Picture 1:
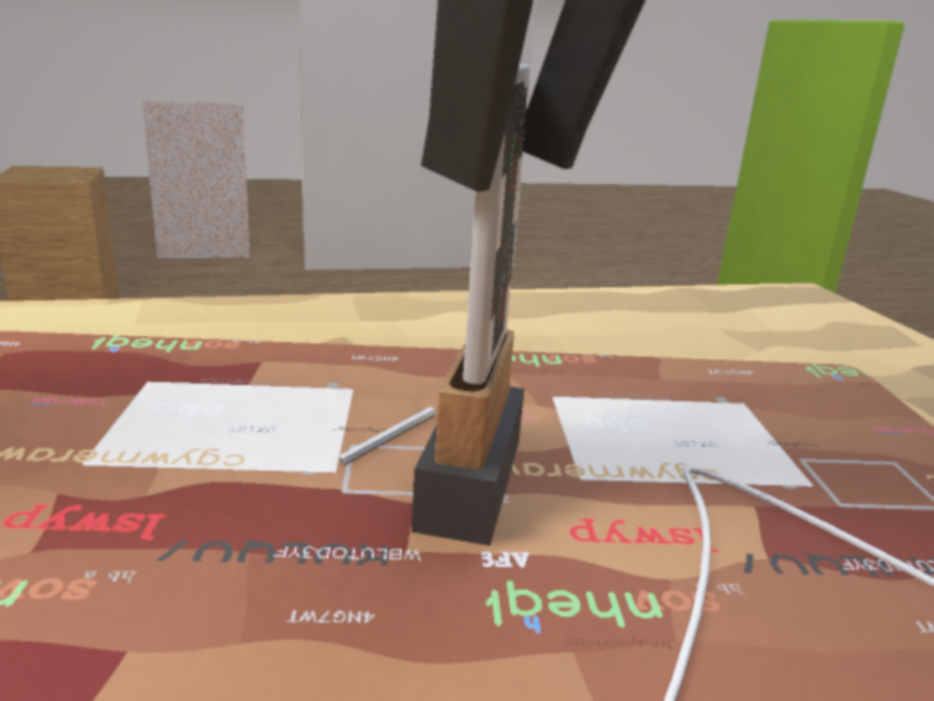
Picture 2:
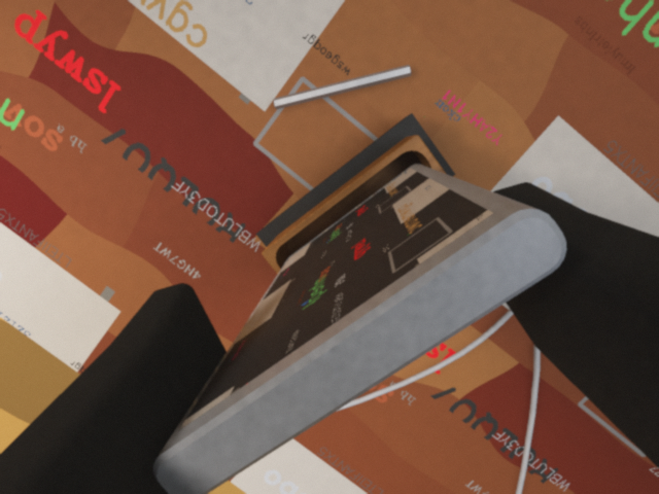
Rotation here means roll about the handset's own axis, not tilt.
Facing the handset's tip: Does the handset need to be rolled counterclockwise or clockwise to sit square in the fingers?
counterclockwise

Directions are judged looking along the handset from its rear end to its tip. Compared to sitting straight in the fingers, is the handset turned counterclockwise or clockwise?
counterclockwise

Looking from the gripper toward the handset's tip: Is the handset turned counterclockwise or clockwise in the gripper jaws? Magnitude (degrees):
counterclockwise, 20°
